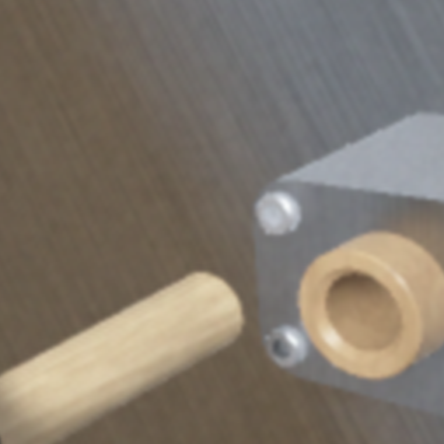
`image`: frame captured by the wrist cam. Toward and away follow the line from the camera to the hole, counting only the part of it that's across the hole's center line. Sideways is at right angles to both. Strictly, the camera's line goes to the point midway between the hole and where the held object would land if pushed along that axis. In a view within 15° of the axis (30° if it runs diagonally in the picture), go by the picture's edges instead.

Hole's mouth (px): (356, 316)
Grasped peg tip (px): (213, 307)
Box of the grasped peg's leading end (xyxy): [186, 275, 241, 339]
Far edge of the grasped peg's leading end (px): (192, 319)
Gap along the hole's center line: 17 mm
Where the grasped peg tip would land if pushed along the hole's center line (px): (289, 268)

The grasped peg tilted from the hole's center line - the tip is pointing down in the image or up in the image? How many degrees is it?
1° up

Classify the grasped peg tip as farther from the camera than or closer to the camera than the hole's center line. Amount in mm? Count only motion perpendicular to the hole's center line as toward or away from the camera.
6 mm farther

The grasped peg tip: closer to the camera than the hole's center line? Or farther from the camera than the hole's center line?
Farther

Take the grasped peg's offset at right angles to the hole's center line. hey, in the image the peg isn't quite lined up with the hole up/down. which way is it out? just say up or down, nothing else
up
